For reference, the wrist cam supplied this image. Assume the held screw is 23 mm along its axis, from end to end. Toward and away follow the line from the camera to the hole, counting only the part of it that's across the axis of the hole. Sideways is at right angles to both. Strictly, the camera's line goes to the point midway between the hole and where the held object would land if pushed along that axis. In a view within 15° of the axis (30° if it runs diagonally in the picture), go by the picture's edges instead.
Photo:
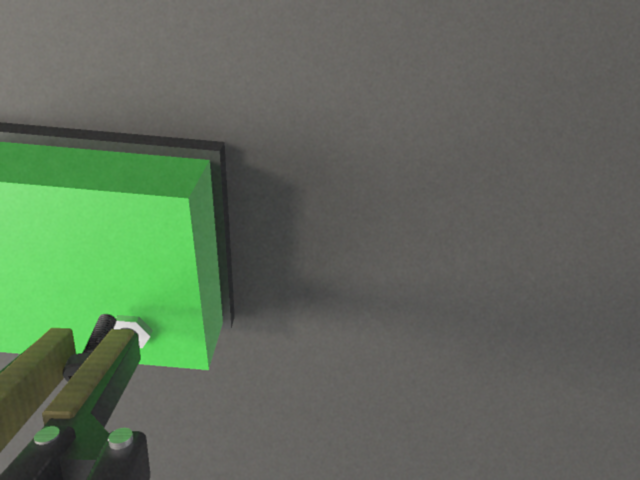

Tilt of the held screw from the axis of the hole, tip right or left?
Left
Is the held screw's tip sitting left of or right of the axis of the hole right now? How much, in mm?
Left, 8 mm
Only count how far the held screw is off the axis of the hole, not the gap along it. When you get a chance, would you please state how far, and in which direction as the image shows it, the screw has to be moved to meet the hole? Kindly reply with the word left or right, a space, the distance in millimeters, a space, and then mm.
right 8 mm
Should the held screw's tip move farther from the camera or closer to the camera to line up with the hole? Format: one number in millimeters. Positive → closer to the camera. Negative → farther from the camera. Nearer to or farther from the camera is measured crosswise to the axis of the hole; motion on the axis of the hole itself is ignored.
-9
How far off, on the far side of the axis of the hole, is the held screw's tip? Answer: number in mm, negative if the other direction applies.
-9
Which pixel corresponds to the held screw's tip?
[107, 319]
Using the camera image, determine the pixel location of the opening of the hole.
[128, 334]
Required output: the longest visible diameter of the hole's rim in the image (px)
22 px
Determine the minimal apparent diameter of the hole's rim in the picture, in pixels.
13 px
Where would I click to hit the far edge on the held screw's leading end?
[105, 324]
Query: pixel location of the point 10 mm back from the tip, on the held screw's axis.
[97, 342]
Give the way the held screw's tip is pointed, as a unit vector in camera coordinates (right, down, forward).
[-0.05, -0.59, 0.80]
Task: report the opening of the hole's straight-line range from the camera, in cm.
17.8 cm
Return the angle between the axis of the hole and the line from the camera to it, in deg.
53°
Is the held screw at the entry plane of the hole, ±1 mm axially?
No
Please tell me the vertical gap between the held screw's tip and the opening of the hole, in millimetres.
4 mm
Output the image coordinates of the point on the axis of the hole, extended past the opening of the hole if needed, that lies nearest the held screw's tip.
[124, 343]
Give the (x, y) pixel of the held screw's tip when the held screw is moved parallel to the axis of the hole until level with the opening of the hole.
[112, 310]
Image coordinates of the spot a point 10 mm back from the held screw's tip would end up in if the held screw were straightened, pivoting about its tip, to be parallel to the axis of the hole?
[94, 342]
